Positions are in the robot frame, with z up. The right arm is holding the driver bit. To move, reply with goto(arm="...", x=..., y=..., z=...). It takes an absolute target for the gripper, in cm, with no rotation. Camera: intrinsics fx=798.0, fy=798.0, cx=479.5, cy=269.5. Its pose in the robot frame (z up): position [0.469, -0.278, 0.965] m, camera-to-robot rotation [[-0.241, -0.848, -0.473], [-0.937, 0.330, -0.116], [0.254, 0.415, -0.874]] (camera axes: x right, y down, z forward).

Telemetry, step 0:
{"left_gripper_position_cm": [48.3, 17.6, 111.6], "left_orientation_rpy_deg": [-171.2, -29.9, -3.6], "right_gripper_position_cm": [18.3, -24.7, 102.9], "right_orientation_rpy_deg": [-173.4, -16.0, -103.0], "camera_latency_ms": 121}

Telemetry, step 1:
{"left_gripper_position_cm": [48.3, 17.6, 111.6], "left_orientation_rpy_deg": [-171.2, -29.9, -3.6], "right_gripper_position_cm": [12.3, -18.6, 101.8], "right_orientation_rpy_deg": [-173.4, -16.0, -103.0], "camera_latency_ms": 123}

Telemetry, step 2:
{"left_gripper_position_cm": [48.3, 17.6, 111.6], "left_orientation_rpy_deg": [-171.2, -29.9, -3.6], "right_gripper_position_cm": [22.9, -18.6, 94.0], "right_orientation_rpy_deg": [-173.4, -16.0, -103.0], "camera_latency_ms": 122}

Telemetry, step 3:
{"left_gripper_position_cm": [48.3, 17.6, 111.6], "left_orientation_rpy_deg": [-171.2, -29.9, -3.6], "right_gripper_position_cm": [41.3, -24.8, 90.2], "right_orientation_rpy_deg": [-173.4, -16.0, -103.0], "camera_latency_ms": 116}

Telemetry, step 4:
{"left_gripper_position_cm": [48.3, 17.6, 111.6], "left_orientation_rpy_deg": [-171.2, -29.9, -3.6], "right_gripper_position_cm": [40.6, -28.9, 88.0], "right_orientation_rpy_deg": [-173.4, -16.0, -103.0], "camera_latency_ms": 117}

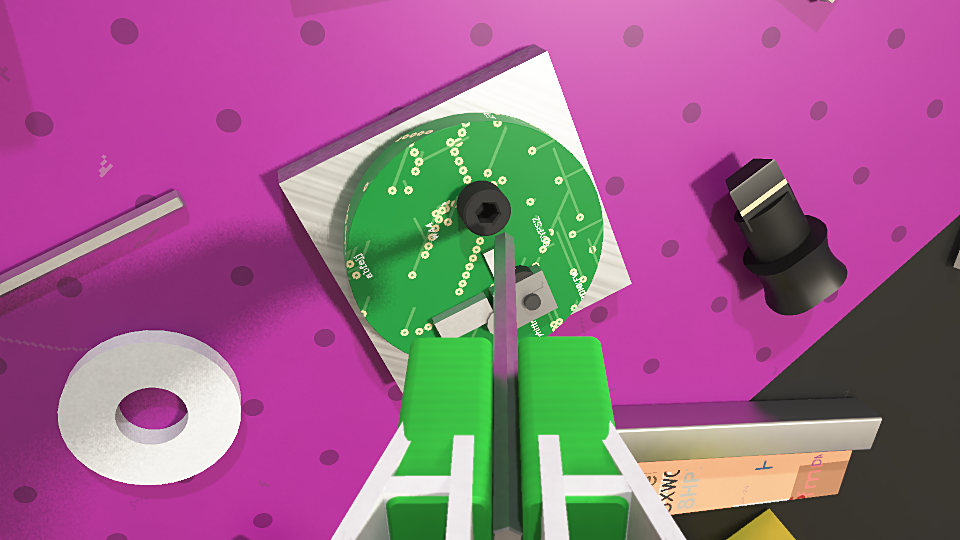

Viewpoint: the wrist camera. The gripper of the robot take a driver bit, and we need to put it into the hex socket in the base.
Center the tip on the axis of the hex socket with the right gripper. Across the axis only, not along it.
goto(arm="right", x=40.9, y=-28.9, z=88.0)
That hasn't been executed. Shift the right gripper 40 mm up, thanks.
goto(arm="right", x=40.6, y=-28.9, z=92.0)
